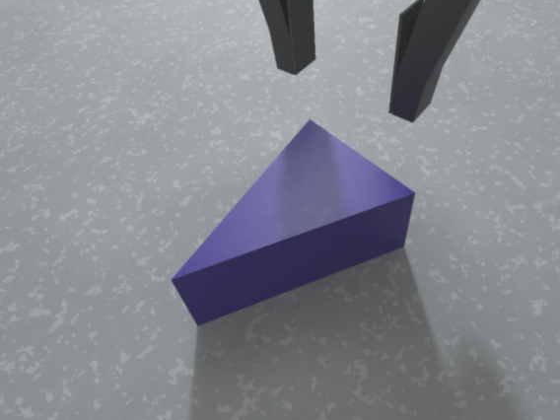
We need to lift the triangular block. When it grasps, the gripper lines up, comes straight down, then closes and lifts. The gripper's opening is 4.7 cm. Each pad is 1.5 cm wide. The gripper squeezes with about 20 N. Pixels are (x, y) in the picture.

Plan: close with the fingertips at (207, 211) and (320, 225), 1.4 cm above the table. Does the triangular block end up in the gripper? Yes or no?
No
